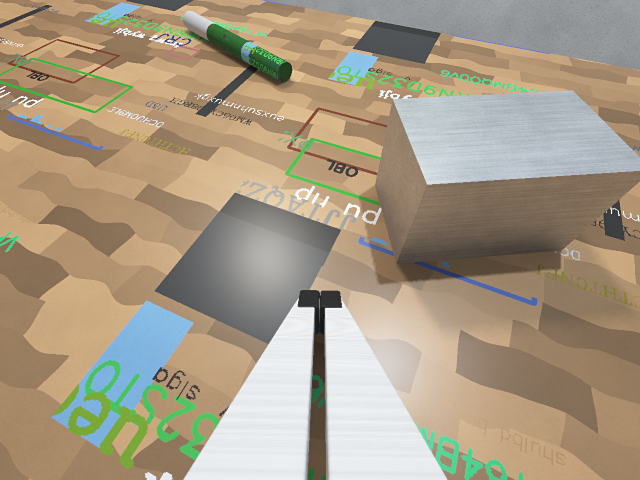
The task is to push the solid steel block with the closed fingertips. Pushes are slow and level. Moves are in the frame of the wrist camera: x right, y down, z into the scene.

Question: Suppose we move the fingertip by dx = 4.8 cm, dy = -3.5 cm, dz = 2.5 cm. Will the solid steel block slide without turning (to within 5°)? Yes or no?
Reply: Yes

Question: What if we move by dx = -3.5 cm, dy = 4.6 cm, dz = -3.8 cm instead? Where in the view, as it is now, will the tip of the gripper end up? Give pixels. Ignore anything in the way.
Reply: [213, 464]
